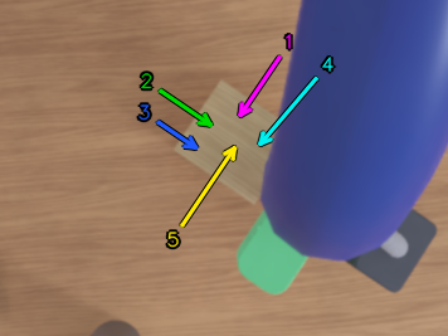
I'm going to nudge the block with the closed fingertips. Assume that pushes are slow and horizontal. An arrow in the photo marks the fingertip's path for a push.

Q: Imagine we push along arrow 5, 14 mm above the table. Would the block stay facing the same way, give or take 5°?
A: Yes
